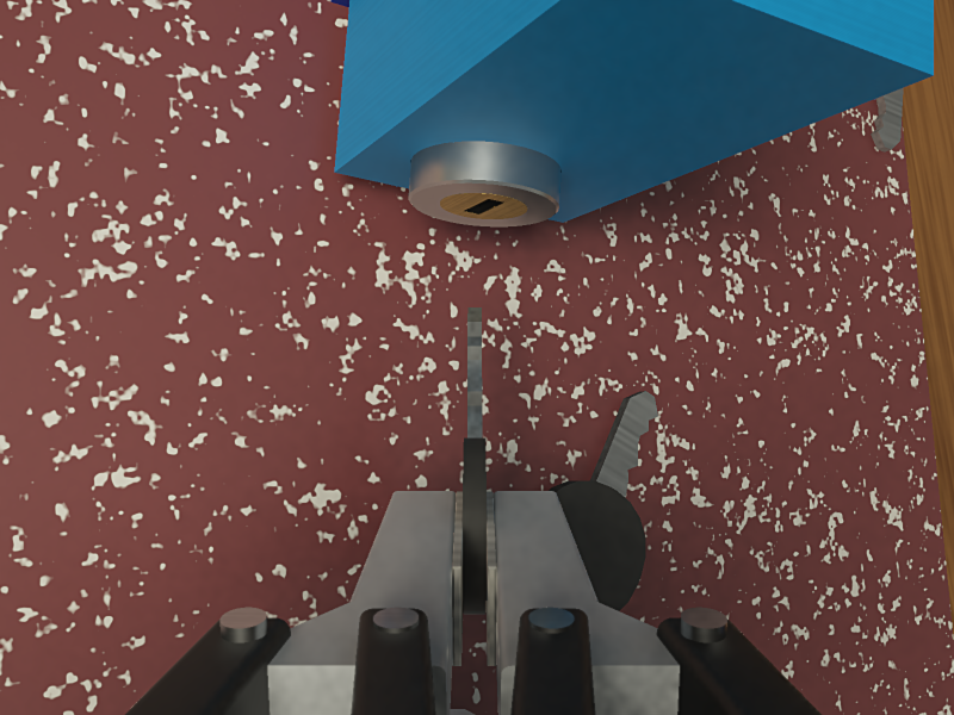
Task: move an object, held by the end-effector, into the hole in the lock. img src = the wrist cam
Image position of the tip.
(474, 309)
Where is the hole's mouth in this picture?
(483, 206)
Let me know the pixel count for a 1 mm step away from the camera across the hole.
1.9
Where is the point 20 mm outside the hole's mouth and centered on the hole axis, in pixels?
(475, 334)
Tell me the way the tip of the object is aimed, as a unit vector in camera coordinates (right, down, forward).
[0.00, -0.97, 0.26]
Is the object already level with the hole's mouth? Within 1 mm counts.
No
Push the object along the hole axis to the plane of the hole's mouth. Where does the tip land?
(481, 207)
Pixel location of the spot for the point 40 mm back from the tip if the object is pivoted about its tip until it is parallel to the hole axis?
(456, 576)
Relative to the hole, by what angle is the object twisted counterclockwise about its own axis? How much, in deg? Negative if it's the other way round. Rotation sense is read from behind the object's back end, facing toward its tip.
28.0
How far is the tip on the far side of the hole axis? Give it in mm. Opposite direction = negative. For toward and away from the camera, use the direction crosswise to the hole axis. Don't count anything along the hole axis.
1
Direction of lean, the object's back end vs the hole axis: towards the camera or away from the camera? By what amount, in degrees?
Towards, 6.8°
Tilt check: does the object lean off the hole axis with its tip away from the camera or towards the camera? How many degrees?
Away, 6.8°
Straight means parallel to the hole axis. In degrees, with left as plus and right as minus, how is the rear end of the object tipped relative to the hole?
-3.7°
